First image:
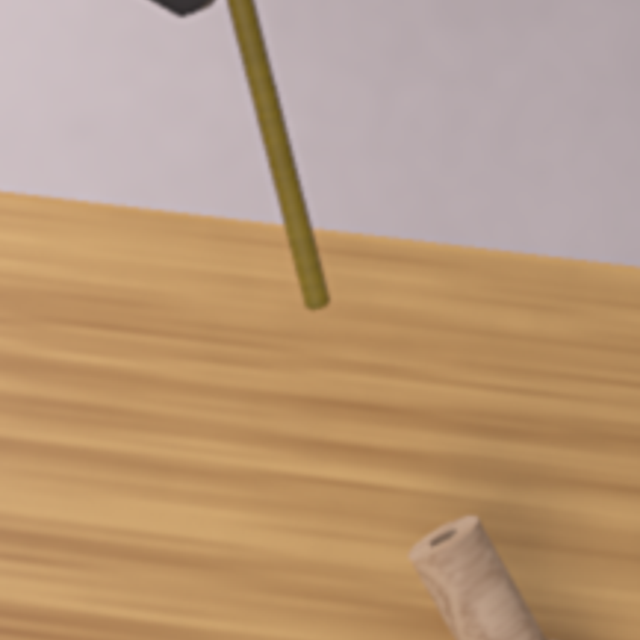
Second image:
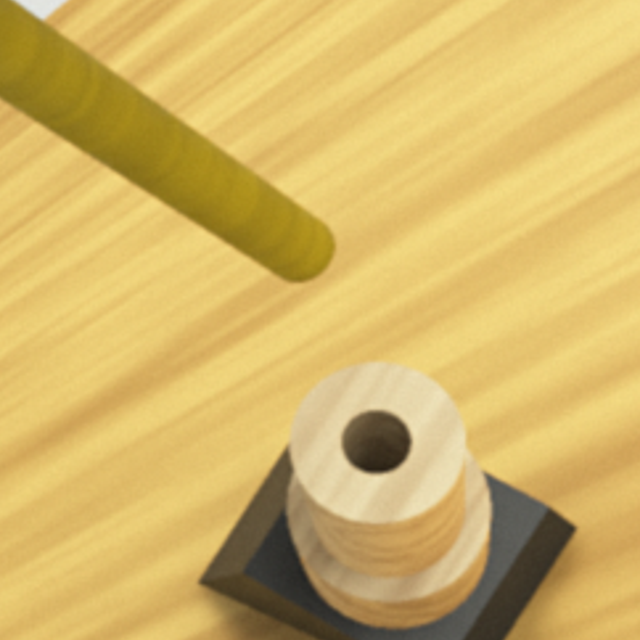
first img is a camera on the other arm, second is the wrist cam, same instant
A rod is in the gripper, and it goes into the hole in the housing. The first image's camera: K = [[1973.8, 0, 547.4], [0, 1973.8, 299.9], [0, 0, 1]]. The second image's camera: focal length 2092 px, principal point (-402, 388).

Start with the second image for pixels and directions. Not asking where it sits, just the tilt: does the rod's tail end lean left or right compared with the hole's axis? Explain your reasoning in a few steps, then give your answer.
Tip at (304, 252)
30 mm back along its center line: (67, 91)
If it were straight, that would be at (261, 54)
The difference has a component of 199.0 px left
At about 21.98 px/mm, that's 199.0 / 21.98 = 9.1 mm
Its tail end leans asin(9.1 / 30) = 18° that way, so its tip points right
Answer: left
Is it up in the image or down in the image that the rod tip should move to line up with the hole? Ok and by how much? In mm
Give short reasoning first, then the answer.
Tip at (304, 252), hole at (376, 442)
Gap along the axis ≈ 42.3 mm
Pushed straight in, it lands at (341, 419)
Its miss has a component of 25.8 px up in the image
Scale that way ≈ 12.71 px/mm
Offset = 25.8 / 12.71 = 2.0 mm
Answer: 2.0 mm down
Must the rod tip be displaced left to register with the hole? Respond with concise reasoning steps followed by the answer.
Tip at (304, 252), hole at (376, 442)
Gap along the axis ≈ 42.3 mm
Pushed straight in, it lands at (341, 419)
Its miss has a component of 32.2 px left
Scale that way ≈ 13.86 px/mm
Offset = 32.2 / 13.86 = 2.3 mm
Answer: no
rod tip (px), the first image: (318, 306)
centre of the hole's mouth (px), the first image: (443, 537)
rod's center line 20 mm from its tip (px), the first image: (287, 183)
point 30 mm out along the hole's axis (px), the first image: (351, 375)
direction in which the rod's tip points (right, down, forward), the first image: [0.20, 0.93, 0.31]
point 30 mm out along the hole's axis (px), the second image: (359, 336)
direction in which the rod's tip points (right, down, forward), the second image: [0.63, 0.21, 0.75]
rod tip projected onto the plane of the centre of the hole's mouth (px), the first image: (450, 539)
